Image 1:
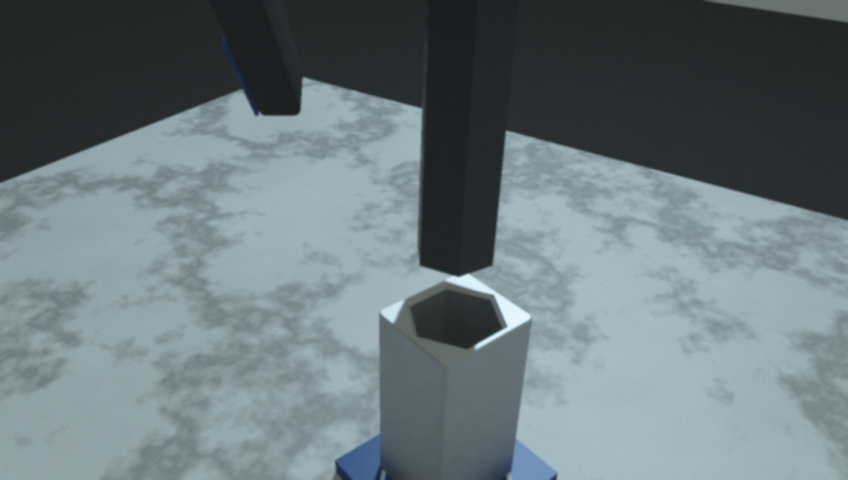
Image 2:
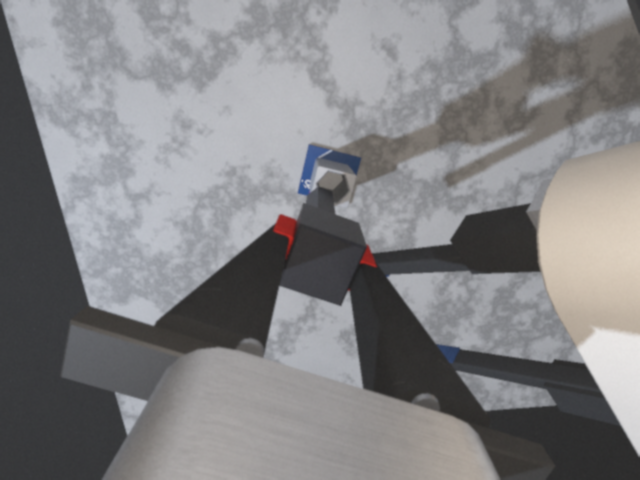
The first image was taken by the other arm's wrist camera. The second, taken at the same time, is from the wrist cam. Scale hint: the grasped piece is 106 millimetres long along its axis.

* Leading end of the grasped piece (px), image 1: (454,254)
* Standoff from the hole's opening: 8 mm
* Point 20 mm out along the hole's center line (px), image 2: (335,193)
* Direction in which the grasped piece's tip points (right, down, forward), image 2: [0.00, -0.33, 0.94]
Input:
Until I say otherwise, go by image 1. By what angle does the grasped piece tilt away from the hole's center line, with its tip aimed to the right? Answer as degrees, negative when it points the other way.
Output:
0
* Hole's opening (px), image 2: (333,187)
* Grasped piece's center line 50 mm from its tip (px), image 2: (320,223)
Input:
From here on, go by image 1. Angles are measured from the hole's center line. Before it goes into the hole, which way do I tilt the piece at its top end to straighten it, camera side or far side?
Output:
Camera side
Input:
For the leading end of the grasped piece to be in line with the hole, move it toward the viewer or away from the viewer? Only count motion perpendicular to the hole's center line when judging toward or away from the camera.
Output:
Toward
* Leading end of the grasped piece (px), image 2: (320,200)
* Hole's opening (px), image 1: (455,314)
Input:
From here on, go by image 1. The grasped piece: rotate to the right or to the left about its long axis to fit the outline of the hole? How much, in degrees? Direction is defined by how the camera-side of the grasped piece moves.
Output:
Right, 7°
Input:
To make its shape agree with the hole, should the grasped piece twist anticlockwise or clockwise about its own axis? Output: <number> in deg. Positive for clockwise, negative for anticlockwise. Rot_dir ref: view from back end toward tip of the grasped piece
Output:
-7
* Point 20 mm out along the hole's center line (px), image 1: (460,235)
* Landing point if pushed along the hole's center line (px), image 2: (320,197)
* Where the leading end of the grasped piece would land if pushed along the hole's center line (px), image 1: (452,285)
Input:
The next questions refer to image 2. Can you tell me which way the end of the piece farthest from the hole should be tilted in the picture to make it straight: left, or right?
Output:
Right
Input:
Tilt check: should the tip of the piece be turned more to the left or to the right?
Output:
left
